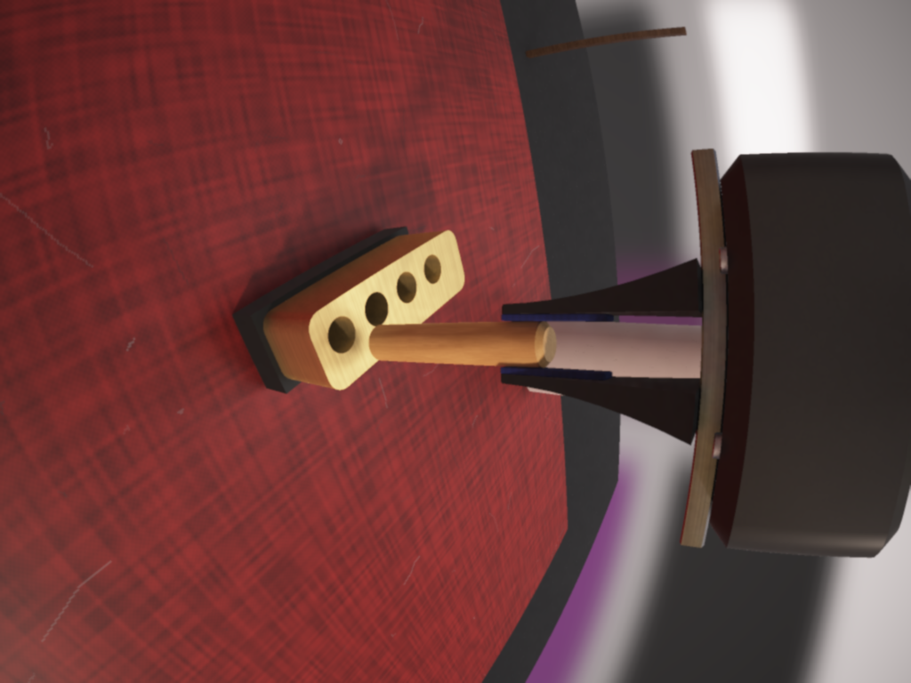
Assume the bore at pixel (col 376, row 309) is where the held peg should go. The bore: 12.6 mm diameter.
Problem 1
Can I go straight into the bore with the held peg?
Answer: No. Tilt the held peg's rear end 3.3° down in the image and 2.5° farther from the camera, pivoting on its leading end. Shift the held peg 11.6 mm up in the image and 5.5 mm farther from the camera. Then guide it straight in.

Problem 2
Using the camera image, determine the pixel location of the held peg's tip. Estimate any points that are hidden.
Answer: (378, 342)

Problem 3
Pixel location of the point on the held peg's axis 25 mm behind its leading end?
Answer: (436, 343)

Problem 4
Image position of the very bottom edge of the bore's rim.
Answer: (375, 326)

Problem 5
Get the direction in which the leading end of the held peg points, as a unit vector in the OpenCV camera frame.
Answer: [-0.81, -0.01, 0.58]

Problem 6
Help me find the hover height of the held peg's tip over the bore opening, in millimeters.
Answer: 6.9

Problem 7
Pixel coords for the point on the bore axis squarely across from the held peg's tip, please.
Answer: (391, 309)

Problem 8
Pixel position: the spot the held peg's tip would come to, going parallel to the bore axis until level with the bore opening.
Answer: (364, 341)

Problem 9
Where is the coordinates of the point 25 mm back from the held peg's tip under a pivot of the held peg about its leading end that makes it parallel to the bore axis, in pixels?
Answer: (438, 347)
